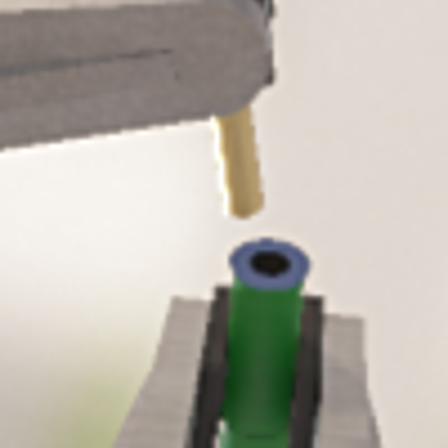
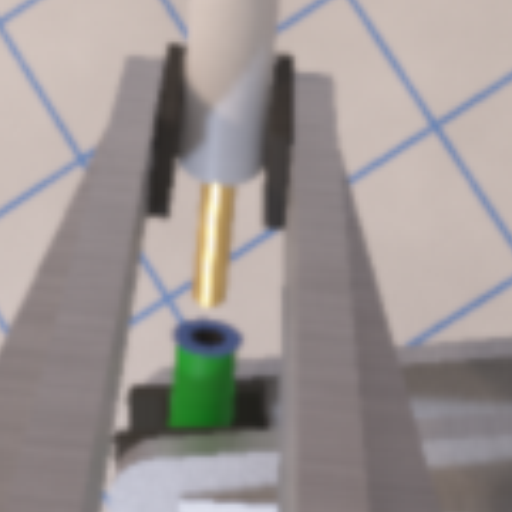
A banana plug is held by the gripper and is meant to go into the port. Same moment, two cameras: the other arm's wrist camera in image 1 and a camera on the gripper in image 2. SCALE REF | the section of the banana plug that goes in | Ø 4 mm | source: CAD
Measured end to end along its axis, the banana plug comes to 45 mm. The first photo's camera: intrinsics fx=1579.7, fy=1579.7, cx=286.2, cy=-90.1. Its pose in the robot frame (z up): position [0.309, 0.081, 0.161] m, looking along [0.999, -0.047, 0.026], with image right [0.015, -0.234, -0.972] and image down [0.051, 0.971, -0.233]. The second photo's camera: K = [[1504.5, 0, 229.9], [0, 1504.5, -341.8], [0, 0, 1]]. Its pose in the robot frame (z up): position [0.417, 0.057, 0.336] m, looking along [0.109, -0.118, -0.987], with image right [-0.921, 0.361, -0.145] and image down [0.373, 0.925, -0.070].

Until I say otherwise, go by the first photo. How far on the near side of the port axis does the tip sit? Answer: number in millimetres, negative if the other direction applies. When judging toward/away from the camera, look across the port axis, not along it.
-0.1

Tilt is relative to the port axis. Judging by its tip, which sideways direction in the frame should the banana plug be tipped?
Left

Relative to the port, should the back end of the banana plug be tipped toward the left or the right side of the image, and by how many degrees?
Toward the right side, 10 degrees

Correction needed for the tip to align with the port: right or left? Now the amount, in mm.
2.9 mm right

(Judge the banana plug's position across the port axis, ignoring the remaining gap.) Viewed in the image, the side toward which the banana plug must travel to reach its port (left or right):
Right
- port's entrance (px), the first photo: x=269, y=263
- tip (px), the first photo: x=244, y=210
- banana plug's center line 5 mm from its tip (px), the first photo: x=238, y=167
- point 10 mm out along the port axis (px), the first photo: x=277, y=179
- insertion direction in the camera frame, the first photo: [-0.08, 0.91, 0.41]
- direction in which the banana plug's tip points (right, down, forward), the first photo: [0.10, 0.90, 0.41]
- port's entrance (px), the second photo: x=207, y=337
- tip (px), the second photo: x=208, y=299
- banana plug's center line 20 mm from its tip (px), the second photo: x=222, y=144
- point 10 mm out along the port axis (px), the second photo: x=214, y=254
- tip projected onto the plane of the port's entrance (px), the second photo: x=204, y=350
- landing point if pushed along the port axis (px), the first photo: x=240, y=260
